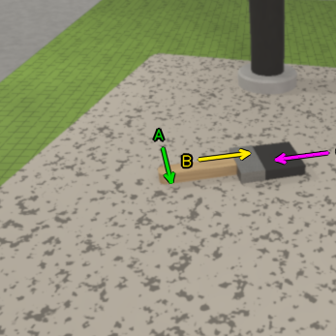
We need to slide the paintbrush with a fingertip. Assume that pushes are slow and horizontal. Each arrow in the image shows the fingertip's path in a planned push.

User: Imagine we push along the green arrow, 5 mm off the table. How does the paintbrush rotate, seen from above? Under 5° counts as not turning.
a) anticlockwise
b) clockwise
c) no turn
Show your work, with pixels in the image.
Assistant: The push goes from (162, 148) to (171, 181).
In the image, it goes mostly down.
The center of mass is at (244, 164).
The push's line passes left of the center of mass.
Pushing down, left of the center of mass, turns it counterclockwise.
Answer: a
